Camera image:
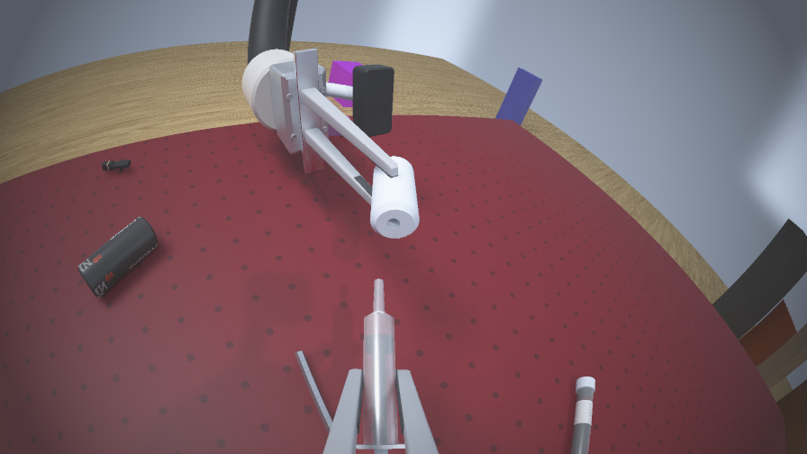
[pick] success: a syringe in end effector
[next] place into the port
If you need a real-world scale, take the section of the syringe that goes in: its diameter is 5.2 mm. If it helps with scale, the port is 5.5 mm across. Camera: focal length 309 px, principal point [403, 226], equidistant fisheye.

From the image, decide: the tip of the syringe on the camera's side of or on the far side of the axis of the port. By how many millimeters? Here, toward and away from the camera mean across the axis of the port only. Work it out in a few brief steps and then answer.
Tip at [378, 281], port at [393, 223]
Gap along the axis ≈ 11.1 mm
Pushed straight in, it lands at [379, 263]
Its miss has a component of 39.7 px away from the camera
Scale that way ≈ 1.54 px/mm
Offset = 39.7 / 1.54 = 25.8 mm
=> far side, 25.8 mm
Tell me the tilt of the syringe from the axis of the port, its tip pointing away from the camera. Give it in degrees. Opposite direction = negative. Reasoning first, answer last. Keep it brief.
Tip at [378, 281]
50 mm back along its center line: [379, 390]
If it were straight, that would be at [378, 385]
The difference has a component of 6.1 px away from the camera
At about 0.78 px/mm, that's 6.1 / 0.78 = 7.8 mm
Its back end leans asin(7.8 / 50) = 9° that way, so its tip points towards the camera
=> -9
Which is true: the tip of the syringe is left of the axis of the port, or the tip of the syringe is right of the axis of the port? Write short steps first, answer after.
Tip at [378, 281], port at [393, 223]
Gap along the axis ≈ 11.1 mm
Pushed straight in, it lands at [379, 263]
Its miss has a component of 14.1 px left
Scale that way ≈ 2.19 px/mm
Offset = 14.1 / 2.19 = 6.4 mm
=> left
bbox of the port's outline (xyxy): [387, 218, 399, 228]
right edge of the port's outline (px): [399, 223]
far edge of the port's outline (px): [393, 228]
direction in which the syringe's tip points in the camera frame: [-0.04, -0.78, 0.63]
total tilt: 9°
